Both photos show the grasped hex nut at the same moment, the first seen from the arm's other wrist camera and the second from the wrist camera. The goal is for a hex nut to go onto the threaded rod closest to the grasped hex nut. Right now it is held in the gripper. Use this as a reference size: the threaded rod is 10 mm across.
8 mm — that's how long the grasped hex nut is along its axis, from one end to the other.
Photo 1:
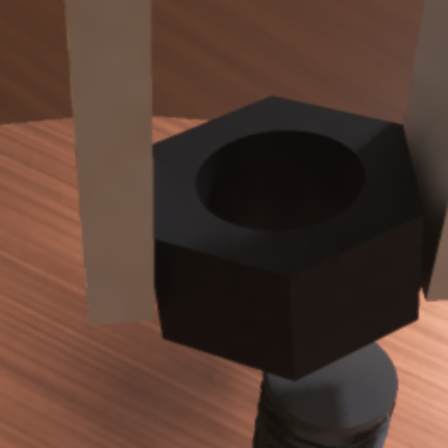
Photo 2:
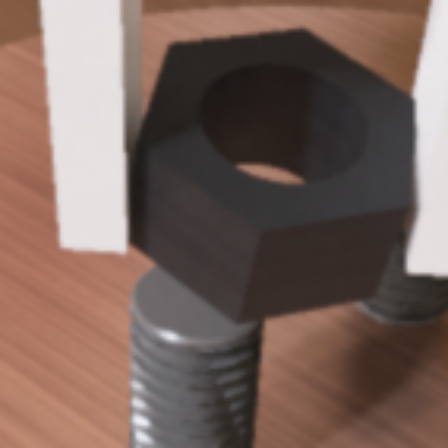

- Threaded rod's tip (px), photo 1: (331, 375)
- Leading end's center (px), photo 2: (259, 220)
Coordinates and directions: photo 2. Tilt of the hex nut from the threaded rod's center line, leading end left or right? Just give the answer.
Left
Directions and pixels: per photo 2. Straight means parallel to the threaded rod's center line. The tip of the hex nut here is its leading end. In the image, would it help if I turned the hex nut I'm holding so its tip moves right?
Yes
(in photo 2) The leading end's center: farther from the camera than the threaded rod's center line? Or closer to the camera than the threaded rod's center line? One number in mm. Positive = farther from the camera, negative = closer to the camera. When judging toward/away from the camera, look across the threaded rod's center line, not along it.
-1.8
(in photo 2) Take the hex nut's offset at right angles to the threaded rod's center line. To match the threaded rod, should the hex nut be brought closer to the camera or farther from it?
Farther
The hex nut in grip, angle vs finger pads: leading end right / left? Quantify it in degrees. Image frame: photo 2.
6 degrees left
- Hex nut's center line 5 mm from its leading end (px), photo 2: (273, 164)
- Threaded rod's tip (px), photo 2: (198, 295)
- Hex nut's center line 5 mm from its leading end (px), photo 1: (282, 224)
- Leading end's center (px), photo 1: (285, 284)
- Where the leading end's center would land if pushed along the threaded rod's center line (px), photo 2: (251, 315)
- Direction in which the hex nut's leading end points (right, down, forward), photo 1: [0.08, 0.69, 0.72]
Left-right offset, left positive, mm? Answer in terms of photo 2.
-3.7 mm
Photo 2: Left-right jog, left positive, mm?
3.7 mm
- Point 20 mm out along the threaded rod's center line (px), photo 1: (375, 167)
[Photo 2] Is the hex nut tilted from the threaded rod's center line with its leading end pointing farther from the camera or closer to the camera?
Farther
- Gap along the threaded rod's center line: 8.1 mm
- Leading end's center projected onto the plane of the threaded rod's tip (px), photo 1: (275, 359)
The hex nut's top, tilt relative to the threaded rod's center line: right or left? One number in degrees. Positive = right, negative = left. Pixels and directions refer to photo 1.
-9
